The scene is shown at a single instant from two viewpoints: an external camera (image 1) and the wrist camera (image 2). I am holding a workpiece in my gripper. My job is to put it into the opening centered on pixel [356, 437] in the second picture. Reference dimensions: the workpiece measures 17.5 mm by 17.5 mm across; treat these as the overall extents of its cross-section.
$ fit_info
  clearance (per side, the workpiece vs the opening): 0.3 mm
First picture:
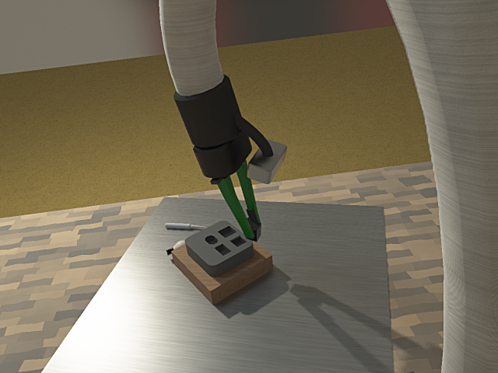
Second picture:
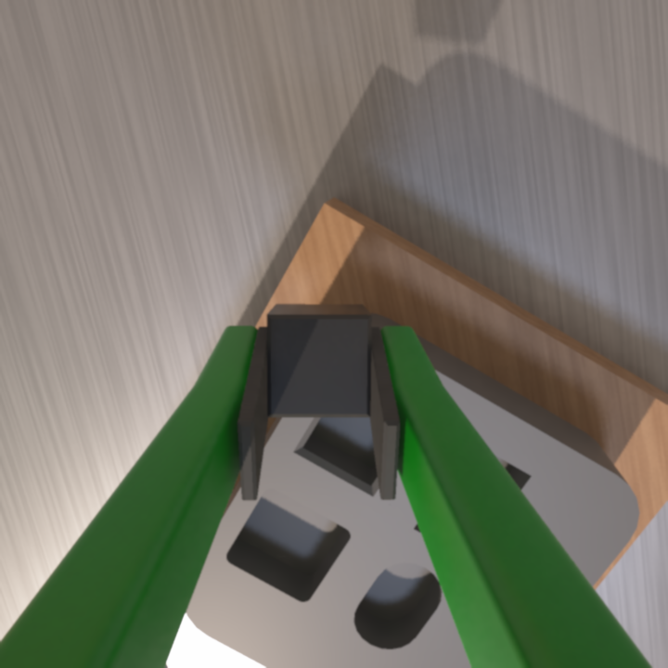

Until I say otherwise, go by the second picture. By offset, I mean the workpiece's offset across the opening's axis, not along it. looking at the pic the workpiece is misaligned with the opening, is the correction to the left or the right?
to the right
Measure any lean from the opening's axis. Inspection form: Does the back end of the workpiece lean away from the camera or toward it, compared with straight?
The back end leans 9° toward the camera.
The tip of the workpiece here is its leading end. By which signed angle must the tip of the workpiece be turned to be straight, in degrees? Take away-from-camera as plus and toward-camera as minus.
-9°
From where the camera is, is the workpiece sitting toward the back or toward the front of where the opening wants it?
front
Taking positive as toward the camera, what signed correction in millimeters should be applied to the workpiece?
-21 mm
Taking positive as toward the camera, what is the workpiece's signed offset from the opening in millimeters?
+21 mm
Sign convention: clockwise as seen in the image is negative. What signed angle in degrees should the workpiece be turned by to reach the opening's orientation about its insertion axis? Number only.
-30
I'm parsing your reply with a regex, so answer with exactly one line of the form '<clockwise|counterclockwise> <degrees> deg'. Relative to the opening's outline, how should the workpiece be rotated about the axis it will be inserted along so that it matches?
clockwise 30 deg
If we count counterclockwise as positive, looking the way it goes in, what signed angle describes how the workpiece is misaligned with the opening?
30°
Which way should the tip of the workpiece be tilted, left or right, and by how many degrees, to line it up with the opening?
Right, 4 degrees
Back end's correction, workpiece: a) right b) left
b
